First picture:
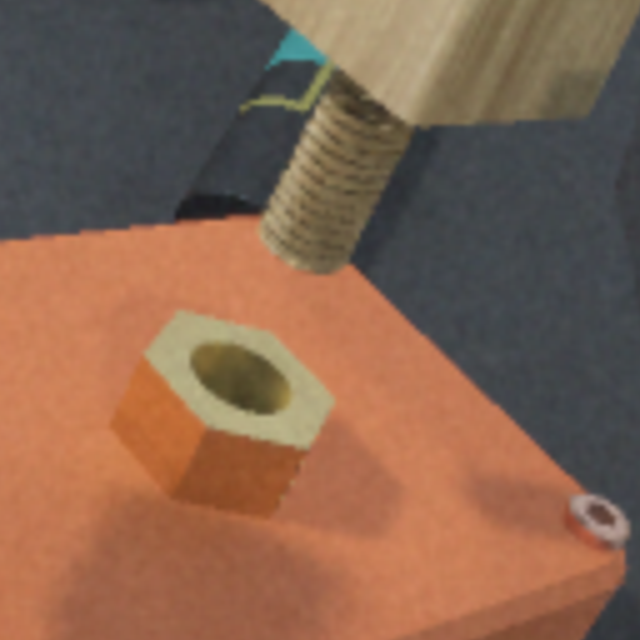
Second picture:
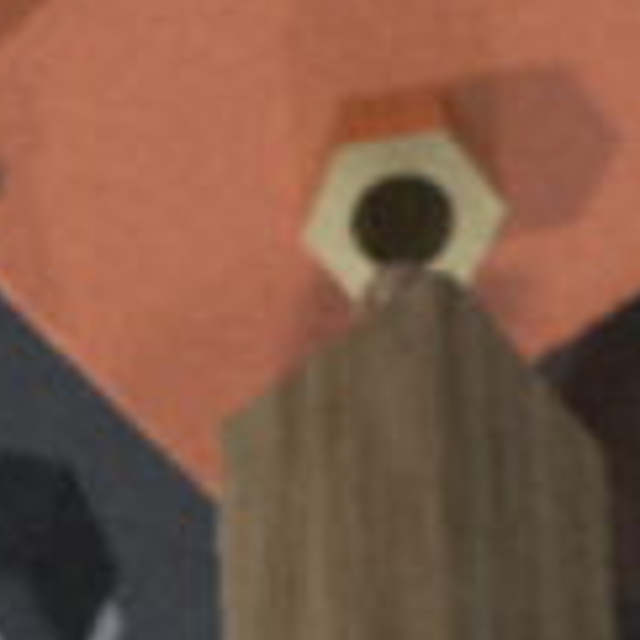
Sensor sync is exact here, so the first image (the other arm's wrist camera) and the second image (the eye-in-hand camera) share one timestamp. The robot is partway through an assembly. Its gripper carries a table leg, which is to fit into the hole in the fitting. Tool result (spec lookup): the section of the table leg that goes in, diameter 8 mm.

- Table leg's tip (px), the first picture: (299, 247)
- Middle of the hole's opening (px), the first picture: (241, 377)
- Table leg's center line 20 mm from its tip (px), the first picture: (404, 42)
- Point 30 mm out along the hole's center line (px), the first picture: (390, 84)
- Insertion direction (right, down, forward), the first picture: [-0.36, 0.82, 0.45]
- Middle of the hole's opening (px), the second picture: (402, 223)
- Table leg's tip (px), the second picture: (403, 302)
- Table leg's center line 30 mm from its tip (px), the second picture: (415, 524)
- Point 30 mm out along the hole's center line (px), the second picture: (413, 424)
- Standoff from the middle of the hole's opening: 13 mm
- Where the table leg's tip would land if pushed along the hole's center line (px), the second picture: (398, 217)
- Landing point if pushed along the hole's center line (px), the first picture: (236, 372)
